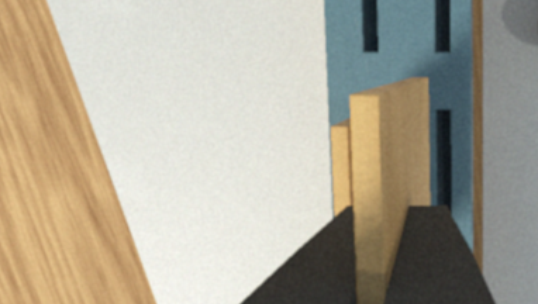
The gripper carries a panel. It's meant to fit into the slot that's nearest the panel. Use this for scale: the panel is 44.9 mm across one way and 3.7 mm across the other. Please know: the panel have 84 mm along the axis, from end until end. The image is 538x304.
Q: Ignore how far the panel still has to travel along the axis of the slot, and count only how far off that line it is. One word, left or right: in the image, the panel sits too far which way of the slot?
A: left

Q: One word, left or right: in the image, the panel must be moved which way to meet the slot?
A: right

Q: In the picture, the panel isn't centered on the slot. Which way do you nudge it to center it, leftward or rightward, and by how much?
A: Rightward, 3.2 mm

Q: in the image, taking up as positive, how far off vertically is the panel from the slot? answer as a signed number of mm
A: +9.8 mm

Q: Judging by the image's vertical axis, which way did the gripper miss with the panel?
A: Up

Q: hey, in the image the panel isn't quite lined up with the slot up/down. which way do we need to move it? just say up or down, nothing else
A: down
